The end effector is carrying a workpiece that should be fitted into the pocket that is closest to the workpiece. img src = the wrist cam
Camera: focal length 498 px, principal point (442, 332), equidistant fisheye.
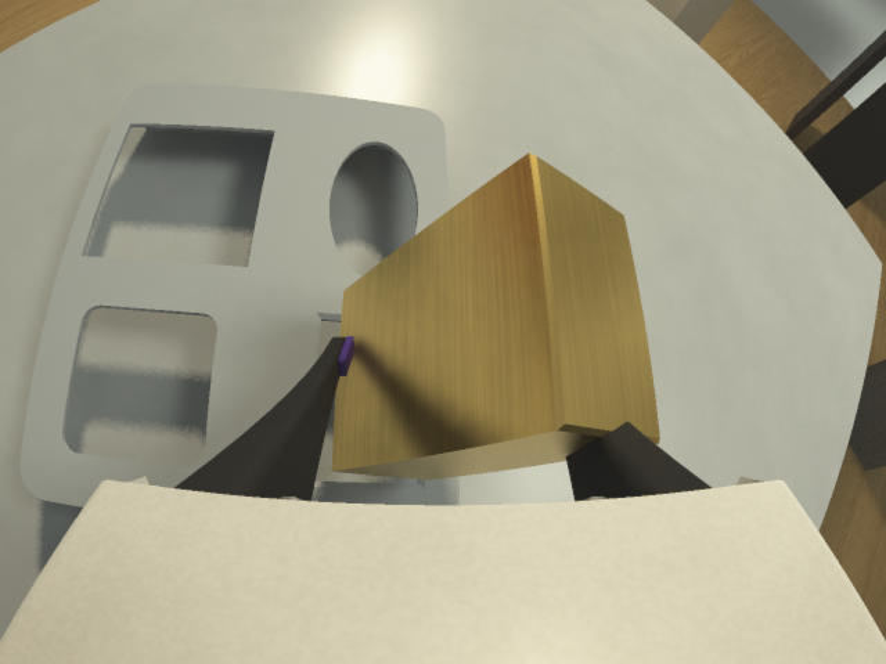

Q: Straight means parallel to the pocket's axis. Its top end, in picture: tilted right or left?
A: right
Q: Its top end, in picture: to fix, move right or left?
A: left
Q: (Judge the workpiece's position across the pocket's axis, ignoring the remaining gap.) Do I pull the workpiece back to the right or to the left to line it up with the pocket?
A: left
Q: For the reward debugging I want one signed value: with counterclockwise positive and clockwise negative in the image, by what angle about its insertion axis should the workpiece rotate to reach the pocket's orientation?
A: 2°
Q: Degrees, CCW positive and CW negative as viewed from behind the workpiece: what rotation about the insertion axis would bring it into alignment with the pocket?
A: 2°
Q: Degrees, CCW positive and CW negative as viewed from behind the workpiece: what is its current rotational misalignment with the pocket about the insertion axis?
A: -2°
